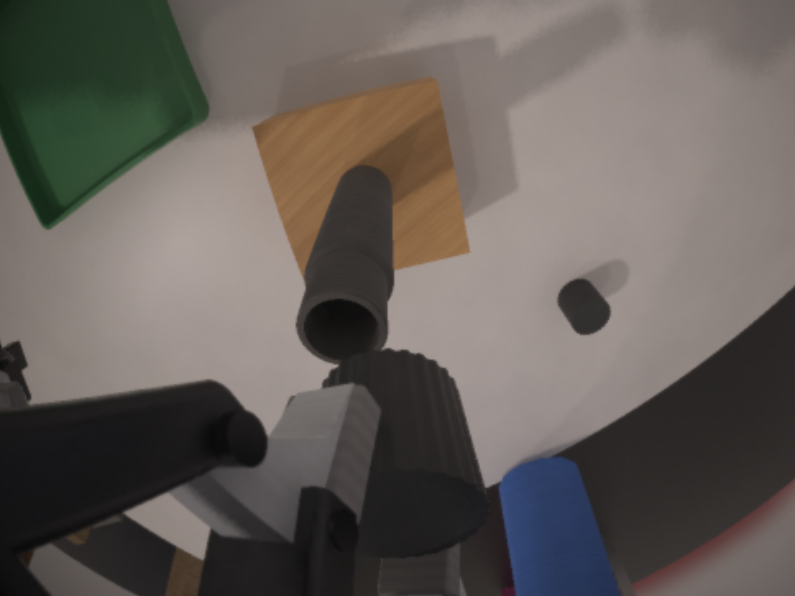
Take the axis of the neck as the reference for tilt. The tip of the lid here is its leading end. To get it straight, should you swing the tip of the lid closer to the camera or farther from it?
closer

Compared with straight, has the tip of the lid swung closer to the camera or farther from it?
farther

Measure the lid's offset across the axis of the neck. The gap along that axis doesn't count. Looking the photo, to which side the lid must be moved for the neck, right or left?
Left

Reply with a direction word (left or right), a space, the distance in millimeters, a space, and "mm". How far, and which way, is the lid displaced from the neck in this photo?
right 10.5 mm

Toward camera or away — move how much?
1.7 mm toward the camera.

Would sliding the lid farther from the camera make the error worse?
Yes

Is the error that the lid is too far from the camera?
Yes
